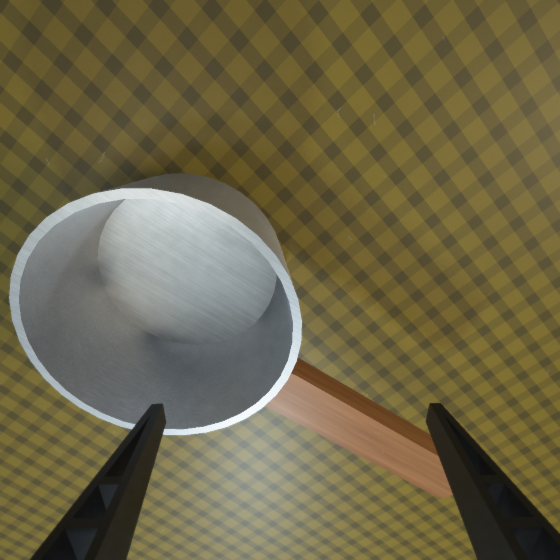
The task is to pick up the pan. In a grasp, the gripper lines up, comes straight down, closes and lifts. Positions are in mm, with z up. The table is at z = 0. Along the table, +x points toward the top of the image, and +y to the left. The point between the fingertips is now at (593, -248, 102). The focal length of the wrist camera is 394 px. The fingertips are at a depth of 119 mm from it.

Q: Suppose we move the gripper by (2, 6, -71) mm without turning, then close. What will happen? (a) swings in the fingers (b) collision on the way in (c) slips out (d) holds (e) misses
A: d

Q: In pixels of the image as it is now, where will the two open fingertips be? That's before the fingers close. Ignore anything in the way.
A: (191, 296) and (363, 295)

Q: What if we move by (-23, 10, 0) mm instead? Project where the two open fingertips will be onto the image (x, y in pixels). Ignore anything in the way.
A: (144, 466) and (386, 465)

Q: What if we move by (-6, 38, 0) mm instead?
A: (45, 428) and (301, 428)

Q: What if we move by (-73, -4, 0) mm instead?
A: (198, 556) and (405, 555)

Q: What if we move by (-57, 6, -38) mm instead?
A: (190, 445) and (365, 444)

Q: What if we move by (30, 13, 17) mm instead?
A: (70, 370) and (417, 369)

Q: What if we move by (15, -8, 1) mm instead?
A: (184, 374) and (464, 373)

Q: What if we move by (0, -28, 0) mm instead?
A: (258, 413) and (521, 412)

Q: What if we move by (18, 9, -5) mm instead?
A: (132, 352) and (402, 351)
